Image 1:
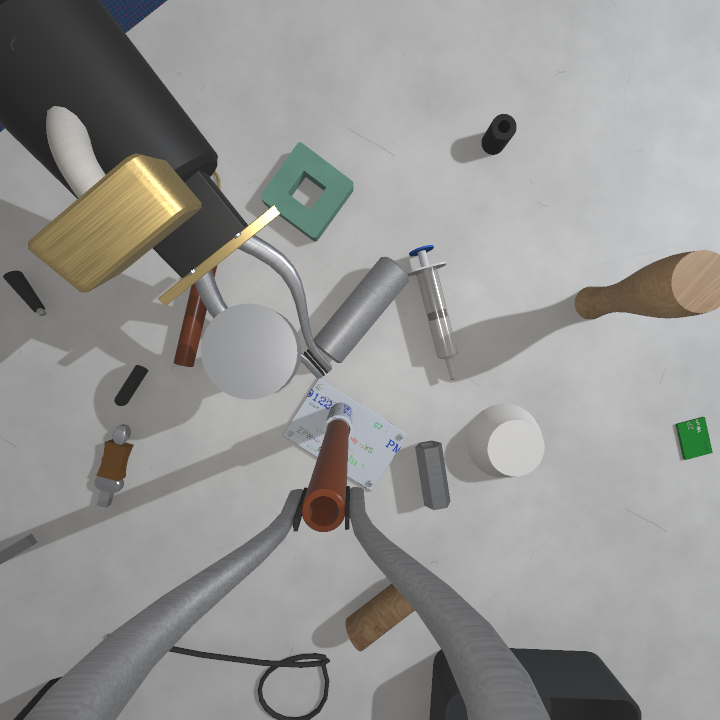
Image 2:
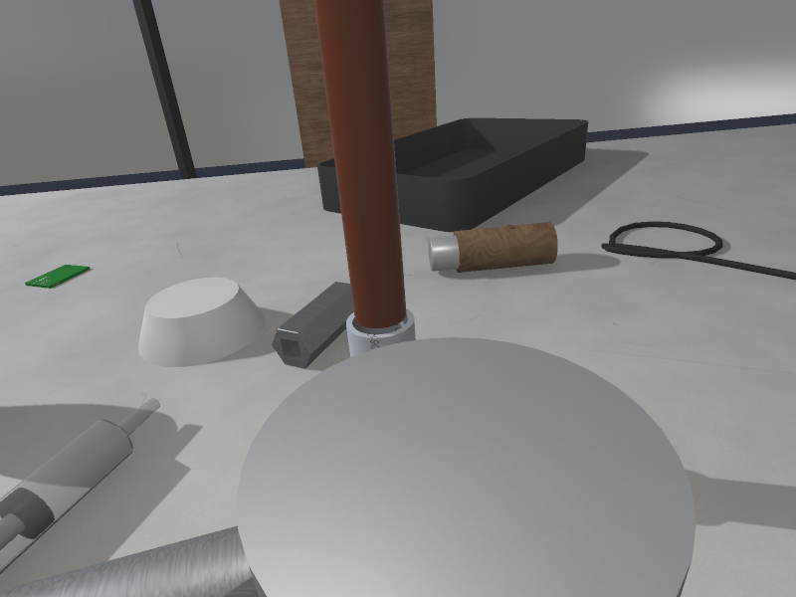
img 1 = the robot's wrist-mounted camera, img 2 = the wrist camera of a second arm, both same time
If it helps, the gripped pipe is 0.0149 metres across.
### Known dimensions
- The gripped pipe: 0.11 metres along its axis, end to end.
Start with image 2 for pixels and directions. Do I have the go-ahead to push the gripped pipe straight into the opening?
Yes. It's lined up and straight, so guide it straight in.
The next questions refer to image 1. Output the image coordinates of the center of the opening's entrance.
(338, 429)
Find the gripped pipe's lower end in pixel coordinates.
(337, 430)
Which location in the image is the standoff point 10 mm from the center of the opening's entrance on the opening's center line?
(337, 433)
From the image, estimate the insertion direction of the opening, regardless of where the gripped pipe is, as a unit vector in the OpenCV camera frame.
[-0.01, -0.05, 1.00]
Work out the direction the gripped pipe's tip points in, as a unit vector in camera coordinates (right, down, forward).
[-0.01, -0.05, 1.00]
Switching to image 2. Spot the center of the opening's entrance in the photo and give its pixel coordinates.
(380, 320)
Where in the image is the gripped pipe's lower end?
(380, 315)
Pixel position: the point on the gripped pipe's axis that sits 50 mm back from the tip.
(362, 133)
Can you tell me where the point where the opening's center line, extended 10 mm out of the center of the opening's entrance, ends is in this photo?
(376, 288)
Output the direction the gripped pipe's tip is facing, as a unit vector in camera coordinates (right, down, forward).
[0.08, 0.88, 0.46]
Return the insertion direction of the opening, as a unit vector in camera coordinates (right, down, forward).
[0.08, 0.88, 0.46]
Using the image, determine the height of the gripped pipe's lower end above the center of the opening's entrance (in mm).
1.6 mm
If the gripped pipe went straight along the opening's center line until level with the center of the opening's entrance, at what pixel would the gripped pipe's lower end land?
(381, 320)
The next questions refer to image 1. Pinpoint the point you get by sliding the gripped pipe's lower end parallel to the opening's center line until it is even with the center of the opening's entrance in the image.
(338, 429)
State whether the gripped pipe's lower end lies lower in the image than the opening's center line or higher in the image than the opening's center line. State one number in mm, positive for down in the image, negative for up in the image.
+0.1
